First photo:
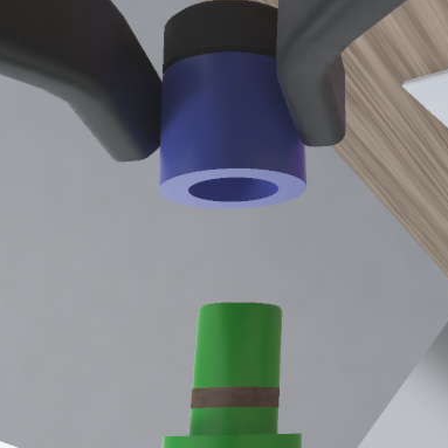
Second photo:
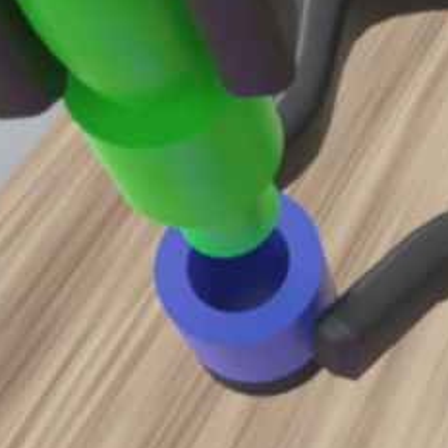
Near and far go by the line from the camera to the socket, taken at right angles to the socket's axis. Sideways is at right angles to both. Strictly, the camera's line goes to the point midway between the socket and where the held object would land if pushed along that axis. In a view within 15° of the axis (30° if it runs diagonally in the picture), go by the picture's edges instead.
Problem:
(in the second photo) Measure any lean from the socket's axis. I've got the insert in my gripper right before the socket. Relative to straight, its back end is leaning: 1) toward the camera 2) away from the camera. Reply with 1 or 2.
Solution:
2

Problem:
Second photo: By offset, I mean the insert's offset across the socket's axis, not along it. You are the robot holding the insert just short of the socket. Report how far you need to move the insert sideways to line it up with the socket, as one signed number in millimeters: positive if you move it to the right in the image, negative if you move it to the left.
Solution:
-1.7 mm

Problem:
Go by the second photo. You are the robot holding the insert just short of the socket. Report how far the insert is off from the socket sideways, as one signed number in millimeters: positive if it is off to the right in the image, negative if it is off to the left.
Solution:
+1.7 mm

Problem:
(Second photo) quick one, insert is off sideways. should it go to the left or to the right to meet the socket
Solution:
to the left
